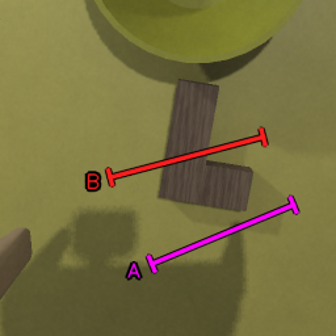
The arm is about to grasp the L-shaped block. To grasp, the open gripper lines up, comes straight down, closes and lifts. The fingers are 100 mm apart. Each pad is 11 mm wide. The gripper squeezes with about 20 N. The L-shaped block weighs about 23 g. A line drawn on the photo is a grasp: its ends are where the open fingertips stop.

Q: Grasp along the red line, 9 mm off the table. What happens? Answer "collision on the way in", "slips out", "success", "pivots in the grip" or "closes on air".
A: success
